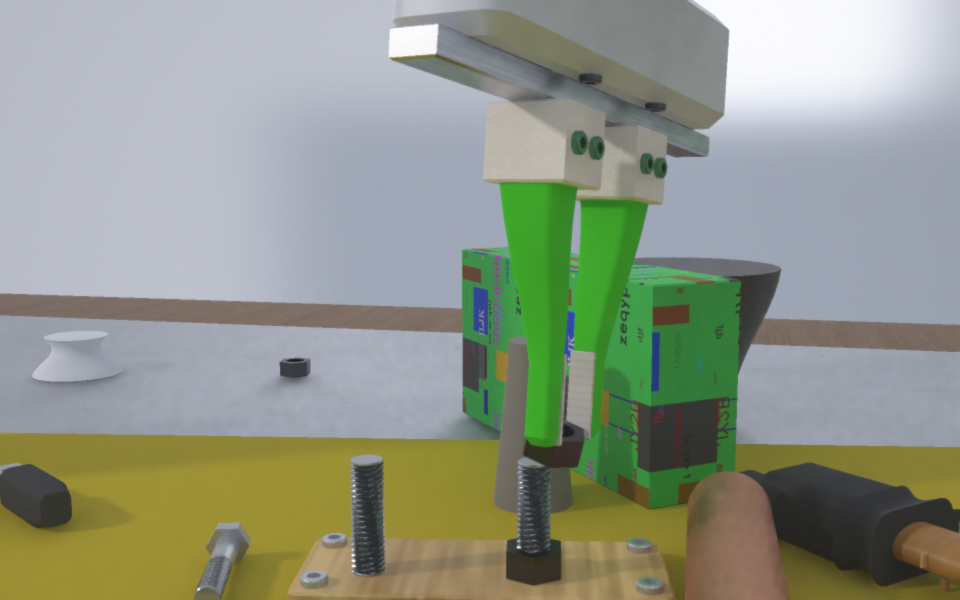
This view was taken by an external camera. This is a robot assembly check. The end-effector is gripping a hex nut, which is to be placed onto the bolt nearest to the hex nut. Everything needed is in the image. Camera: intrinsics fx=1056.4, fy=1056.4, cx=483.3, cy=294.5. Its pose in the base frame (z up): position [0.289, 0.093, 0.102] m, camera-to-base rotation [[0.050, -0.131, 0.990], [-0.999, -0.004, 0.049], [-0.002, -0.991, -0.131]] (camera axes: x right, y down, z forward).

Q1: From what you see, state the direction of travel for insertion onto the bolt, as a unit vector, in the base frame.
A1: [0.00, 0.00, -1.00]
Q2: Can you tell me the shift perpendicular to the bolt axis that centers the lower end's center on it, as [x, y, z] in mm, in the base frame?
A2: [2.0, 3.7, 0.0]
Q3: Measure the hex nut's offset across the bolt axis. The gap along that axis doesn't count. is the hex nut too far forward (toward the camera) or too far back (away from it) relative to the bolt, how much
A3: too far forward, 2.0 mm
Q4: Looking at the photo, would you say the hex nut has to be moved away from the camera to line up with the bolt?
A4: Yes
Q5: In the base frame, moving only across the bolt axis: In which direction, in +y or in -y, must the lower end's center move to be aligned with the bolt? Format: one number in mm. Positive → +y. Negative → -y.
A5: 3.7
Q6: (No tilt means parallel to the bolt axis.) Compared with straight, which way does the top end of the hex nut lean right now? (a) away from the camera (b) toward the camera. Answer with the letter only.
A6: b
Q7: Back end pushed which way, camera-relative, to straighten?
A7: Away from the camera.
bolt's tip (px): [534, 461]
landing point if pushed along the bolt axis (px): [550, 463]
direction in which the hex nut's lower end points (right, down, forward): [-0.20, 0.94, 0.28]
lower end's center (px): [550, 455]
